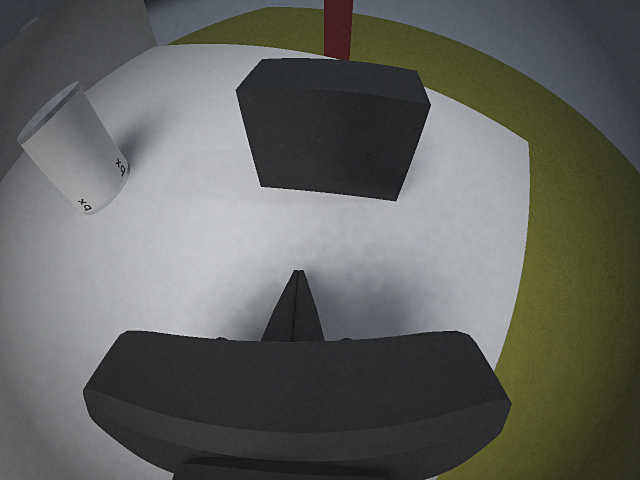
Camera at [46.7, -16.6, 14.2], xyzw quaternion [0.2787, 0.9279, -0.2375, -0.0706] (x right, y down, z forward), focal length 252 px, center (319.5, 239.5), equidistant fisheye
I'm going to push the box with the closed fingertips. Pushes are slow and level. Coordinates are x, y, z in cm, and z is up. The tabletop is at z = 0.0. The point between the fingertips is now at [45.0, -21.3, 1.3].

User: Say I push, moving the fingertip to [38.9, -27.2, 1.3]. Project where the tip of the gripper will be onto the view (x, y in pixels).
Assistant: [329, 165]

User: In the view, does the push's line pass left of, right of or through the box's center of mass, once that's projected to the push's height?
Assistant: Through it

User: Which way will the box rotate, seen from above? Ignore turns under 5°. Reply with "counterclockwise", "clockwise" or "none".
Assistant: none
